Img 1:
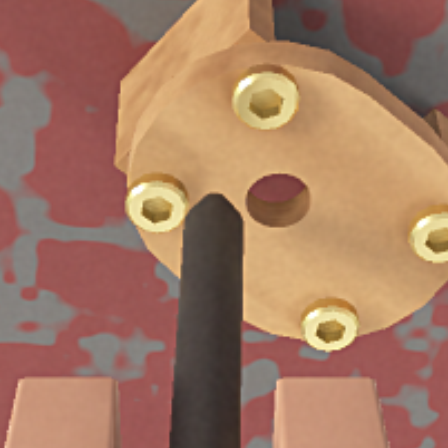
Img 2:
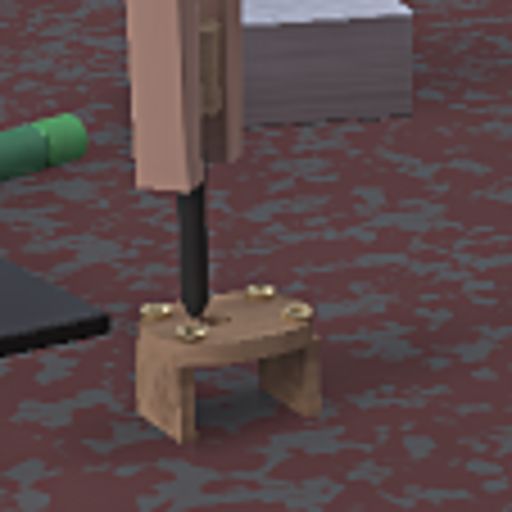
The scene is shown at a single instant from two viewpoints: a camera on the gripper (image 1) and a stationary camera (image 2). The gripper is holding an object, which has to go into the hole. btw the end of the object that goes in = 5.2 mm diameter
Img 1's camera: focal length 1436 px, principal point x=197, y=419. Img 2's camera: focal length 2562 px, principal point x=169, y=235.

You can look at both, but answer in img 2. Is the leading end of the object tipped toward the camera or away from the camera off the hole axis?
Away

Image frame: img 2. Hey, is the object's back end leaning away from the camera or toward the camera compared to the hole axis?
Toward

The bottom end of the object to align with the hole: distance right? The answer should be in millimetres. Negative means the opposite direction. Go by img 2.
3.5

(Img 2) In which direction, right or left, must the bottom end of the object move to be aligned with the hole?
Right

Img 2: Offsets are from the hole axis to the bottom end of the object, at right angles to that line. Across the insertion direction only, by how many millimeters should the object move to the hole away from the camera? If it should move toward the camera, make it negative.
+4.7 mm
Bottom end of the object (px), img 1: x=214, y=203
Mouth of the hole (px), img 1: x=278, y=201
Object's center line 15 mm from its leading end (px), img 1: x=210, y=315
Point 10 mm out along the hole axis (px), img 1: x=283, y=270
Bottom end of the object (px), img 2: x=195, y=316
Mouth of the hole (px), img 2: x=215, y=320
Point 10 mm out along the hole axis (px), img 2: x=213, y=267
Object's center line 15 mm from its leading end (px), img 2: x=193, y=237
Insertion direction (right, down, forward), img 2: [0.03, 0.96, 0.29]
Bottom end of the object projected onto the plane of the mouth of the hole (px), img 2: x=196, y=329
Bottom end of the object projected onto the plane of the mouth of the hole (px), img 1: x=214, y=188
